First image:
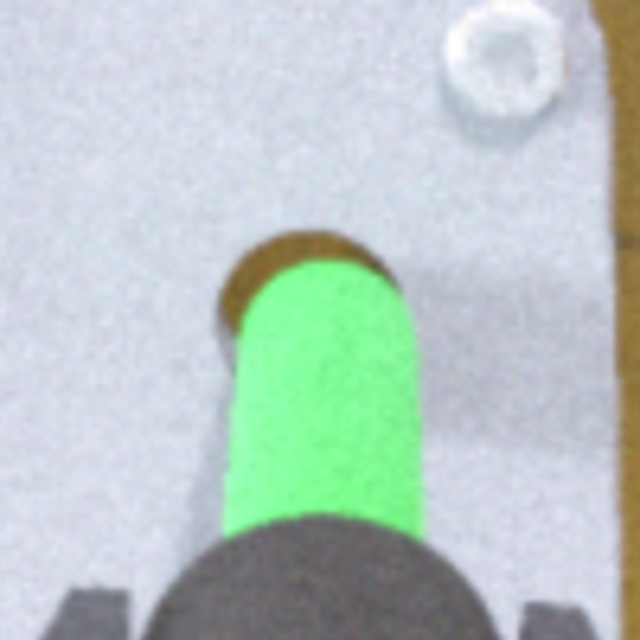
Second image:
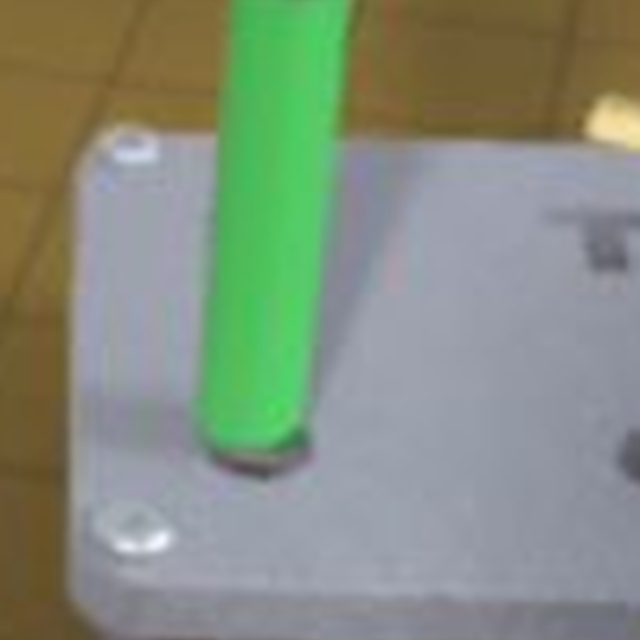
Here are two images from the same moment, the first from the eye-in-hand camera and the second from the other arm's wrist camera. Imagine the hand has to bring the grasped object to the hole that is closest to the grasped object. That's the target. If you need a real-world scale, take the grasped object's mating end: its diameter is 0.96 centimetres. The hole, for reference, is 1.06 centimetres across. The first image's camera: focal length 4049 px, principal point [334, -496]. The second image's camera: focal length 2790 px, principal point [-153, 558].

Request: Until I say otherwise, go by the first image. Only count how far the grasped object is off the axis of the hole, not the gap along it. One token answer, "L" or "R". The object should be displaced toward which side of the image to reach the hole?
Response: L
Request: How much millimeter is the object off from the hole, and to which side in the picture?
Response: 1.1 mm to the right
